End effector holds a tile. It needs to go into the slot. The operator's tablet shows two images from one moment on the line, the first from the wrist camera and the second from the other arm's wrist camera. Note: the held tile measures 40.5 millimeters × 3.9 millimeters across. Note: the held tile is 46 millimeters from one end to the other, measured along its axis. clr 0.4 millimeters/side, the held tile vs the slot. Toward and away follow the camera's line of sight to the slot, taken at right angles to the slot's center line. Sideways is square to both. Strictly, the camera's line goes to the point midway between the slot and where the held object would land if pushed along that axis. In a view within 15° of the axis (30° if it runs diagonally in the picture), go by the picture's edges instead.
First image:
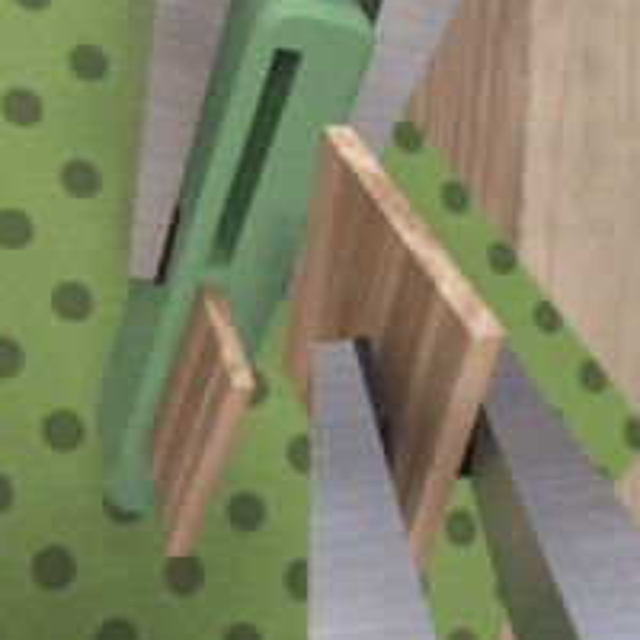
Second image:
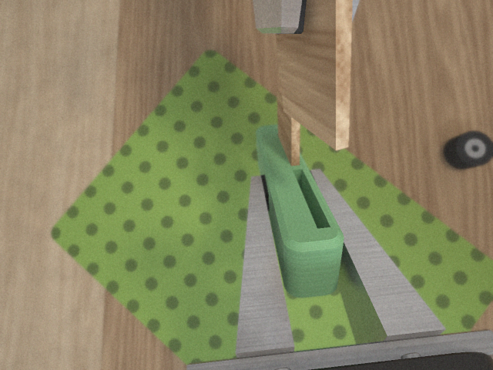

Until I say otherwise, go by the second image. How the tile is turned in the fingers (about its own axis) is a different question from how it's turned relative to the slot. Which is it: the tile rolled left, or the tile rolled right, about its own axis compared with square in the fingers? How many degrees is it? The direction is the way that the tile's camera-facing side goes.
left, 12°

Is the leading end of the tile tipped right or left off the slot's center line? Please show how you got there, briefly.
Leading end at (310, 126)
30 mm back along its center line: (304, 25)
If it were straight, that would be at (314, 24)
The difference has a component of 9.3 px left
At about 3.68 px/mm, that's 9.3 / 3.68 = 2.5 mm
Its back end leans asin(2.5 / 30) = 5° that way, so its leading end points right
Final answer: right

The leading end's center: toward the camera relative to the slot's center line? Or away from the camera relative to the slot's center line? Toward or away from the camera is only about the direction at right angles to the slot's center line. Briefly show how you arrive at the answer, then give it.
The second image: leading end at (310, 126), slot at (308, 194)
The first image: leading end at (311, 250), slot at (251, 165)
Let g be the gap along the axis, d the offset away from the second image's camera, and s the offset to the right in the second image
s ≈ -0.4 mm
In the second image it looks 22.9 mm out along the axis: 0.82 g + 0.57 d = 22.9
In the first image it looks 2.8 mm across the axis (right is positive): -0.81 d - 0.58 s = 2.8
Solving: g = 30.1 mm, d = -3.2 mm
Final answer: toward

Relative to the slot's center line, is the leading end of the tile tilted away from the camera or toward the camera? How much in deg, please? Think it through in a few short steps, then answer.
If it were straight, the tile would be seen about 69° from end-on
It's seen about 68° from end-on
Its back end leans 69 - 68 = 1° toward the camera, so its leading end points away from the camera
Final answer: away, 1°

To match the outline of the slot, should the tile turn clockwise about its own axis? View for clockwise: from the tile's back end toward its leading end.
yes

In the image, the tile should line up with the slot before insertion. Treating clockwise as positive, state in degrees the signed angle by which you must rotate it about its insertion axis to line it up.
+10°

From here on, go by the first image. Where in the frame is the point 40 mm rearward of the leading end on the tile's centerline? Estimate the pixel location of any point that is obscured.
(424, 437)

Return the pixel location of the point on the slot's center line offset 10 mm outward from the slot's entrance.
(265, 195)

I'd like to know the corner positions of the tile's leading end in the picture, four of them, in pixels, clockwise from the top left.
(321, 125), (348, 124), (302, 357), (279, 359)

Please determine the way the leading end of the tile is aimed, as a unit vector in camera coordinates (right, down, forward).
[-0.30, -0.62, 0.72]

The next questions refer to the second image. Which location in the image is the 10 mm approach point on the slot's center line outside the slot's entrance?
(309, 173)

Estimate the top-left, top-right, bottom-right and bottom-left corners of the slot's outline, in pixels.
(292, 170), (302, 168), (330, 227), (317, 228)

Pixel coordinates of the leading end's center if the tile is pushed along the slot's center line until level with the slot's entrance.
(307, 198)

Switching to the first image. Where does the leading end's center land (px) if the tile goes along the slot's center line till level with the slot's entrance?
(263, 150)
